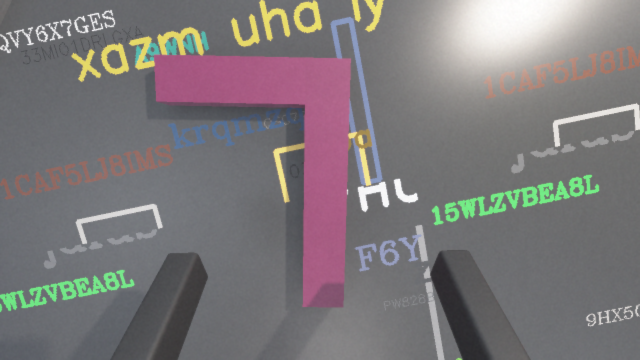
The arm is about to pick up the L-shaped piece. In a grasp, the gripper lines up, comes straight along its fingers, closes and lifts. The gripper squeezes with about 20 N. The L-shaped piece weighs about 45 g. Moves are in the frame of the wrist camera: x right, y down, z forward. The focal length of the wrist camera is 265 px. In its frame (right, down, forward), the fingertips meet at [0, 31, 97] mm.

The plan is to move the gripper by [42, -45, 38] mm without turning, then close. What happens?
A finger hits the L-shaped piece on the way in.

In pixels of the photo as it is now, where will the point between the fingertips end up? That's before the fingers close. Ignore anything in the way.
[401, 152]

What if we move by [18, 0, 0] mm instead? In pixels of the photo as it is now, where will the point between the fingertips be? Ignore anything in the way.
[368, 264]
